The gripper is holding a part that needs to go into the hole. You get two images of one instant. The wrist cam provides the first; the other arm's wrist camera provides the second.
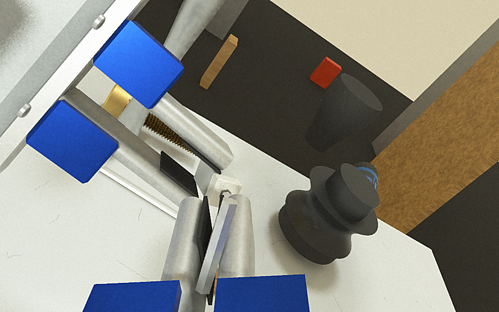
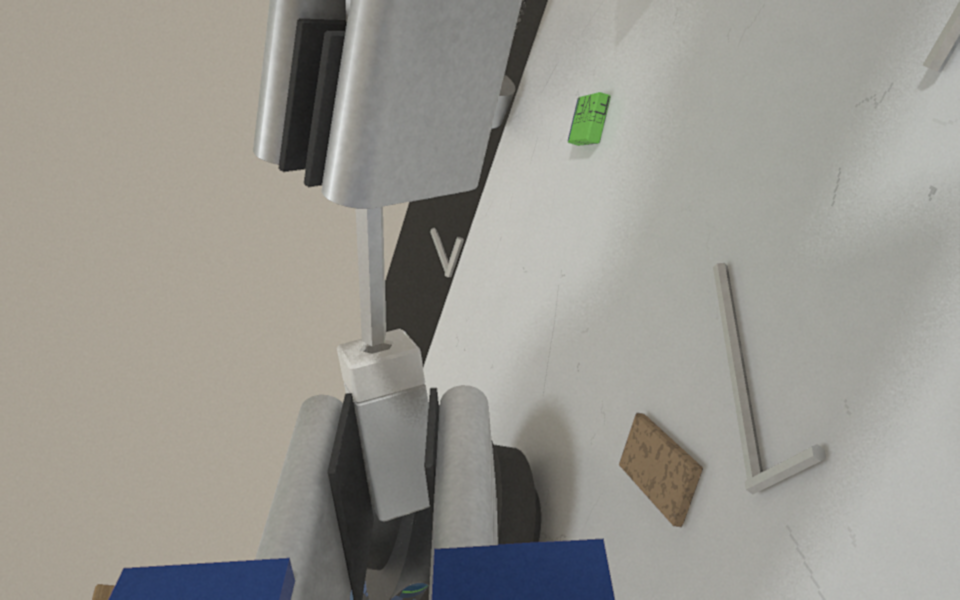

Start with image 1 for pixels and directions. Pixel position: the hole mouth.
(225, 195)
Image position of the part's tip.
(226, 196)
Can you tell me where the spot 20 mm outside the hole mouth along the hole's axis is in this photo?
(244, 223)
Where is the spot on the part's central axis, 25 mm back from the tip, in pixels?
(218, 227)
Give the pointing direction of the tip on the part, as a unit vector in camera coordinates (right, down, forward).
[0.03, -0.25, 0.97]
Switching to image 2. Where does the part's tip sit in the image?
(374, 338)
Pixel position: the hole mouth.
(377, 346)
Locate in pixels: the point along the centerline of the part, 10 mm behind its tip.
(371, 279)
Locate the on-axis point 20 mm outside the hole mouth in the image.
(350, 201)
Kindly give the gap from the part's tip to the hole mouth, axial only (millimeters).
1
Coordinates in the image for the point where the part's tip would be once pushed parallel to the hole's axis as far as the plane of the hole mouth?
(375, 346)
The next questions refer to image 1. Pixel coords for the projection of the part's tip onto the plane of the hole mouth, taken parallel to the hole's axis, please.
(225, 194)
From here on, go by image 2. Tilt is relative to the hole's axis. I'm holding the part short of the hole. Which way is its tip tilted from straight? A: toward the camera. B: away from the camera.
B
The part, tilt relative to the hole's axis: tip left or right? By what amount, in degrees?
6° left
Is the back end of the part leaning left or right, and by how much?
Right, 6°
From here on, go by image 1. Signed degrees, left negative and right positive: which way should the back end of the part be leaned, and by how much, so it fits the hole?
+20°
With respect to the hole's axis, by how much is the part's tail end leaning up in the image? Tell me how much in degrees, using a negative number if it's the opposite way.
5
